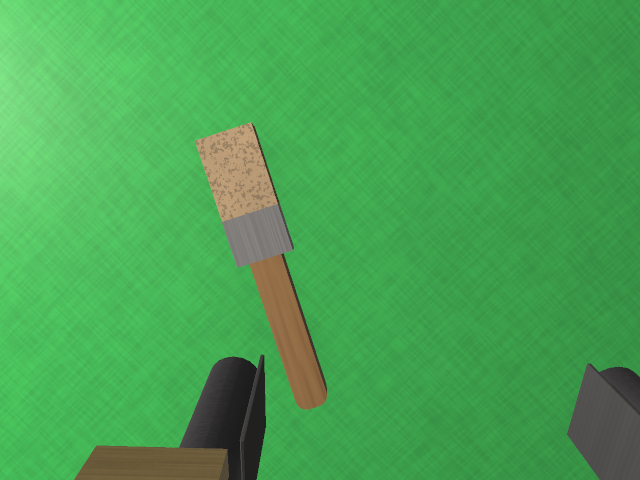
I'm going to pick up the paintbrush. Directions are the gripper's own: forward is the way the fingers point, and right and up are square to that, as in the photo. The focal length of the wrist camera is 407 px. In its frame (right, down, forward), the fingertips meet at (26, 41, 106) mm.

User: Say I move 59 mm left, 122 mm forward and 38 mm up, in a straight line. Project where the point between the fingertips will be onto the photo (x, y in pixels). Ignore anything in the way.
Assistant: (260, 167)

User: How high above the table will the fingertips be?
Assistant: 20 mm

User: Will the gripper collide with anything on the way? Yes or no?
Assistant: No

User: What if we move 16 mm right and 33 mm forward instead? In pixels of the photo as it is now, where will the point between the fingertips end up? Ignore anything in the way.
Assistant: (445, 329)

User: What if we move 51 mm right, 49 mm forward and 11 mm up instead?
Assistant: (531, 282)

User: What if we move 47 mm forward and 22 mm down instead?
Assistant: (387, 358)
